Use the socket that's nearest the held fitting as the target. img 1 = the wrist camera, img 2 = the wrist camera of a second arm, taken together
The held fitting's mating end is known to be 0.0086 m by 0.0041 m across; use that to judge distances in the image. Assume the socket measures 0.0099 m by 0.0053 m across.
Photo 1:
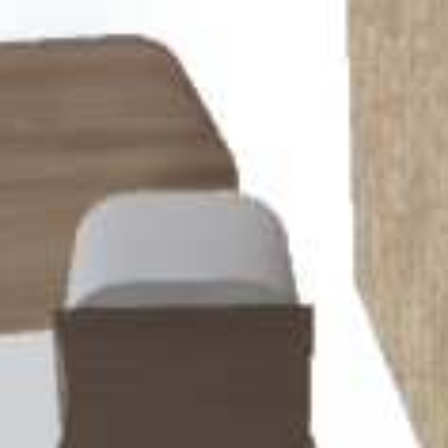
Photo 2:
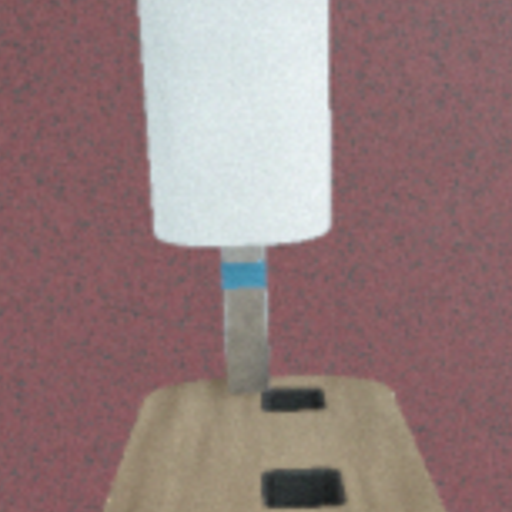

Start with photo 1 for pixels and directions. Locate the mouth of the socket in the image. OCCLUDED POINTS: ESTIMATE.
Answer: (145, 243)
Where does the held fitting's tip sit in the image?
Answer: (181, 209)
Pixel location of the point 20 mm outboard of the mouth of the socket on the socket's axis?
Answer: (171, 317)
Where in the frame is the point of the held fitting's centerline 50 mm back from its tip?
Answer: (186, 429)
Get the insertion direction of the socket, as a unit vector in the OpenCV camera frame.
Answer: [-0.15, -0.48, 0.87]
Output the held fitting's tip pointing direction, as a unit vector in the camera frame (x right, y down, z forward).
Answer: [0.00, -0.48, 0.88]
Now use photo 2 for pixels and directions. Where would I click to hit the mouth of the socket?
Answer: (292, 399)
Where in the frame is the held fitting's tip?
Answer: (248, 378)
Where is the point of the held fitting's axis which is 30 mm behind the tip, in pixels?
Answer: (236, 59)
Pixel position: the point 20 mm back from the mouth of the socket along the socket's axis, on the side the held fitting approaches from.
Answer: (287, 185)
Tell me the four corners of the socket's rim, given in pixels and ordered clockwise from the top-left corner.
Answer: (265, 389), (318, 387), (322, 409), (265, 411)
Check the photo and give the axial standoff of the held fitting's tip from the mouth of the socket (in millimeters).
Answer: 1 mm
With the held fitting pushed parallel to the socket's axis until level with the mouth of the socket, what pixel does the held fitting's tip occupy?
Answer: (249, 391)
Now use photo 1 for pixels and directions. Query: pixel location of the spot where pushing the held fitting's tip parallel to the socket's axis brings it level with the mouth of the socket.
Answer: (179, 204)
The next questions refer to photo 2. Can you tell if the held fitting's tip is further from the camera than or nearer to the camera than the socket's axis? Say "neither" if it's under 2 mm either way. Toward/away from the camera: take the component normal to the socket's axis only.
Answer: further
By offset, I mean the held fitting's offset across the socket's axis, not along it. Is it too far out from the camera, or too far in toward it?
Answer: Too far out from the camera, 4 mm.
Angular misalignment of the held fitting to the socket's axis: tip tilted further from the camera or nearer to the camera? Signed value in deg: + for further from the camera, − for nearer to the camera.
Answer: 8.1
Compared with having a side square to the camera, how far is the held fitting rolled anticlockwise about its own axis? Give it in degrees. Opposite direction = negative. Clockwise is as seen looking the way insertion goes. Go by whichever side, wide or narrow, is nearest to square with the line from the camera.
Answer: -0.8
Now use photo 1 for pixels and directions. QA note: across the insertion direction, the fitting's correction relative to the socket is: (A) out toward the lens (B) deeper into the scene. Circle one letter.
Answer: B
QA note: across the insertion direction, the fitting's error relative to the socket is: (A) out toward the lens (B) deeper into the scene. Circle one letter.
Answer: A
